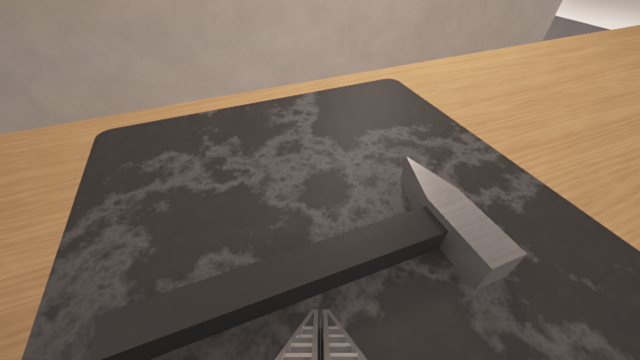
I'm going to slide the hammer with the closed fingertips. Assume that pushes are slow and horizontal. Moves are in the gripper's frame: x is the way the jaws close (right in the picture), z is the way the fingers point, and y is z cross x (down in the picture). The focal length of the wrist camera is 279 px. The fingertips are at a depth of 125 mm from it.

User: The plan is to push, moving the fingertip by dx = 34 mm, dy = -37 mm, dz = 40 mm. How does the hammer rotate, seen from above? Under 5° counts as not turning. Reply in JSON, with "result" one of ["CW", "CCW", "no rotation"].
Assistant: {"result": "CW"}

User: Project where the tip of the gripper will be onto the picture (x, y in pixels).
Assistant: (378, 228)

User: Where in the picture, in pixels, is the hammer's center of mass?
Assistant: (436, 227)

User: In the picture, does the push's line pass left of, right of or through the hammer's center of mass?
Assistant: Left of it
